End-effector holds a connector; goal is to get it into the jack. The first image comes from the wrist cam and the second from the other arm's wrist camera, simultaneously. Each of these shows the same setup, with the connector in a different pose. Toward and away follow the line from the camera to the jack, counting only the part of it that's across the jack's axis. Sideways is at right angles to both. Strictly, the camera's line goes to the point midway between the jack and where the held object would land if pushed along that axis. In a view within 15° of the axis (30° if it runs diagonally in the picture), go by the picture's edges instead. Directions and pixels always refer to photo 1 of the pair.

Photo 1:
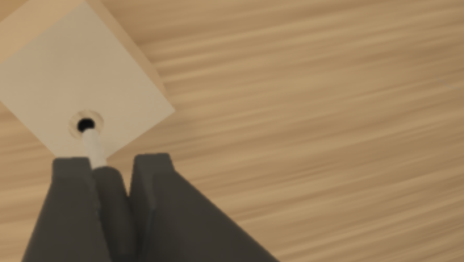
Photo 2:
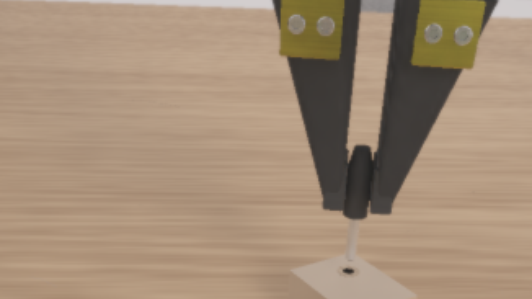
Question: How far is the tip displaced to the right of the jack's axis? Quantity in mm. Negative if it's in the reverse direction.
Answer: 0.4

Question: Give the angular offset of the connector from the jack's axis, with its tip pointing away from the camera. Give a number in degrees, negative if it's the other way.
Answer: 0.0

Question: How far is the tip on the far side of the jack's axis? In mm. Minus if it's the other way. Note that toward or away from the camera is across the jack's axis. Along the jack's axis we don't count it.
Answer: -1.5
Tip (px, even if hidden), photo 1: (89, 134)

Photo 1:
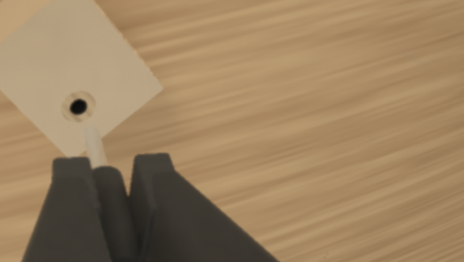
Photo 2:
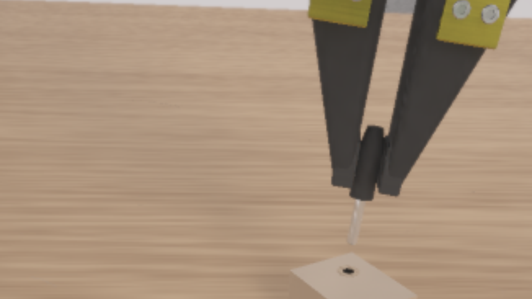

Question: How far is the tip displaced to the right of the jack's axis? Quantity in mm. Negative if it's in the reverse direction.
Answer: 0.0

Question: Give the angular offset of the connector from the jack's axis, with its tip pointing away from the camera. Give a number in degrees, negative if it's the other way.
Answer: -2.9

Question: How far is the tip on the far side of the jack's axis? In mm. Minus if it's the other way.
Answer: 0.0
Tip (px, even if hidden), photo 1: (90, 131)

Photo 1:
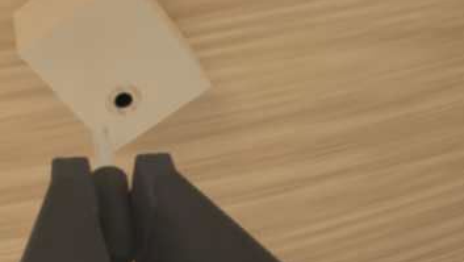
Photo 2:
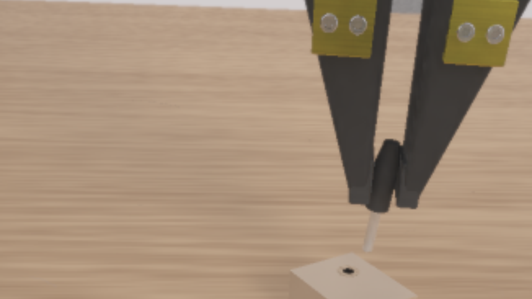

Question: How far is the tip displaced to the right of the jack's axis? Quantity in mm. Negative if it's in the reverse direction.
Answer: -7.3

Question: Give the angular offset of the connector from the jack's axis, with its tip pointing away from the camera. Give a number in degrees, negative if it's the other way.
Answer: 2.7

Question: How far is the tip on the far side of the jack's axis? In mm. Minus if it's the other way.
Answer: 1.9
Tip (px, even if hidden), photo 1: (101, 133)

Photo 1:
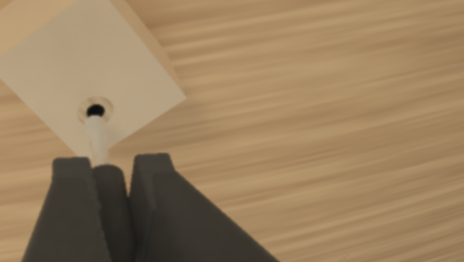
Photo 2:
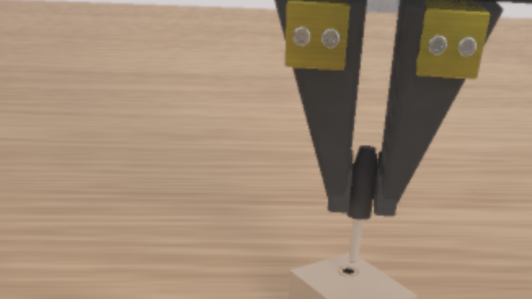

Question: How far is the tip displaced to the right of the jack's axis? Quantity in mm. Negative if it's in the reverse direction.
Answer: -0.9

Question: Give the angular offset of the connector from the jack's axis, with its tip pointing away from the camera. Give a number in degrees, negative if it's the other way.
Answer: -5.8

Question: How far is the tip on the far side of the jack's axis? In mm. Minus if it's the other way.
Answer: -1.5
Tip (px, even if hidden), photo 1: (93, 120)

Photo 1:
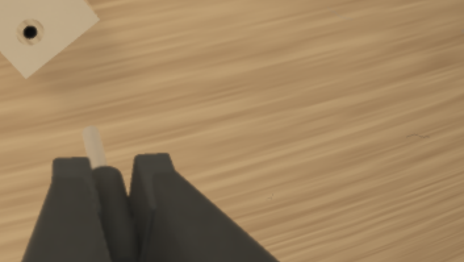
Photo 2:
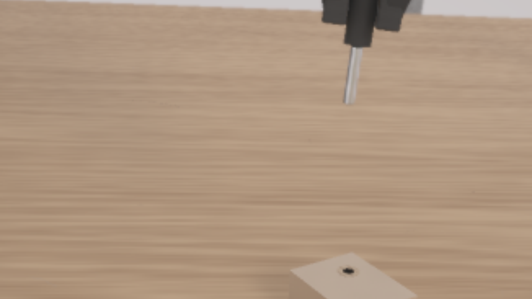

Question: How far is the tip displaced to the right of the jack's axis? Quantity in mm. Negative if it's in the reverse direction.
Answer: 5.3

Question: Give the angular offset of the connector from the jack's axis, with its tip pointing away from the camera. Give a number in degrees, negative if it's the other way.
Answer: -5.6

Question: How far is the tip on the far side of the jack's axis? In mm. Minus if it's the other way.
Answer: 3.1
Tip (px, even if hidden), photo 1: (90, 131)

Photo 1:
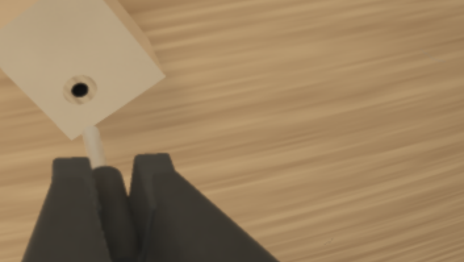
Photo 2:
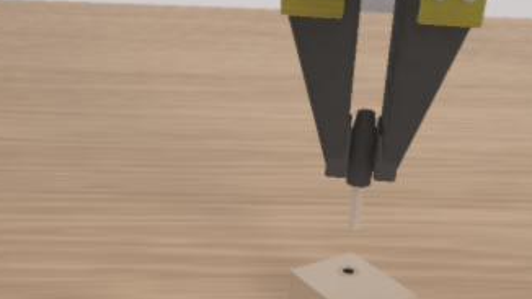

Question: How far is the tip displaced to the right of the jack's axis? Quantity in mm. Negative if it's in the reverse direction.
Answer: 0.0

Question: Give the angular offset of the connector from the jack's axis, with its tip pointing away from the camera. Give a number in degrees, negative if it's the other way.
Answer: 0.0

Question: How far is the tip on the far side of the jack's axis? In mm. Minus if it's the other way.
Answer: 0.0
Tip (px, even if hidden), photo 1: (90, 131)
